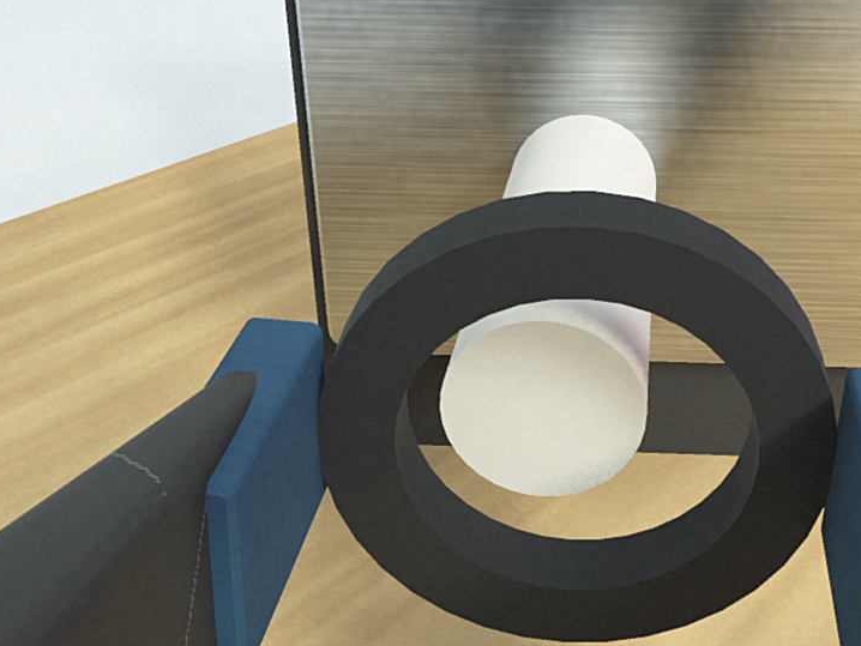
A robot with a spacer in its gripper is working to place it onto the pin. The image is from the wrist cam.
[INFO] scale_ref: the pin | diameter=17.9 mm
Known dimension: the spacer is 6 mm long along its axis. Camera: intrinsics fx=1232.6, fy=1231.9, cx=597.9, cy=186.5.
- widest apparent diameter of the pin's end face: 207 px
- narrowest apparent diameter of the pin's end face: 173 px
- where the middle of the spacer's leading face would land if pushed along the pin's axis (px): [582, 381]
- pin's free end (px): [542, 411]
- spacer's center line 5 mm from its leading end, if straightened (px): [574, 443]
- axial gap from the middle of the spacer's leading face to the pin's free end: 4 mm
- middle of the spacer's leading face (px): [579, 407]

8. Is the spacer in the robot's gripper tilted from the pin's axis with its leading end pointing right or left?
left

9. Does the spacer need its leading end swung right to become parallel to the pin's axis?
yes
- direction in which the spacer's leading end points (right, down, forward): [0.02, -0.45, 0.89]
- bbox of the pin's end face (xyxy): [440, 321, 645, 495]

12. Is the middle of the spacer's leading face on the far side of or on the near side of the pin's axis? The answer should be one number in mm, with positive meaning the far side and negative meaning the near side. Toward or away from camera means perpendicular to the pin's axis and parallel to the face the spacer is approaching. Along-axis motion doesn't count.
-4

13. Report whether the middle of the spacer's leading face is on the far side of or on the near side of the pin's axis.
near side
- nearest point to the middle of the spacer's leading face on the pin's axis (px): [538, 438]

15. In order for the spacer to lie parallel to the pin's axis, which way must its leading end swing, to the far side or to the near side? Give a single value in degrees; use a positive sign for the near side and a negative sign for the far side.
-3

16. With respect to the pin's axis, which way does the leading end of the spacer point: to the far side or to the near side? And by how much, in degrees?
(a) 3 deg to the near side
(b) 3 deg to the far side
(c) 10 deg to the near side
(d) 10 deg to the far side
a

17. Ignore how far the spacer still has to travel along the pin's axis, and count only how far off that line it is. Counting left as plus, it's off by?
-3 mm

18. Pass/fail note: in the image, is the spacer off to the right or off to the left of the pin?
Off to the right
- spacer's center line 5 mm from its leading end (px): [577, 446]
